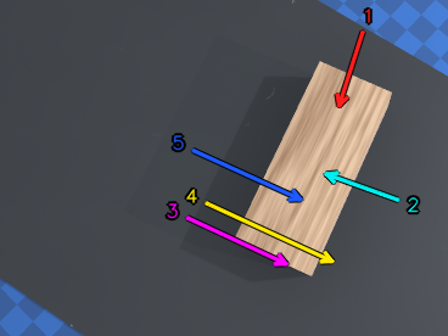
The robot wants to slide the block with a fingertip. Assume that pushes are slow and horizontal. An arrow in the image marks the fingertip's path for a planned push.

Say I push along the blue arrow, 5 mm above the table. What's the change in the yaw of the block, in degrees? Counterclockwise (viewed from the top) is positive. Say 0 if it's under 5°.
20
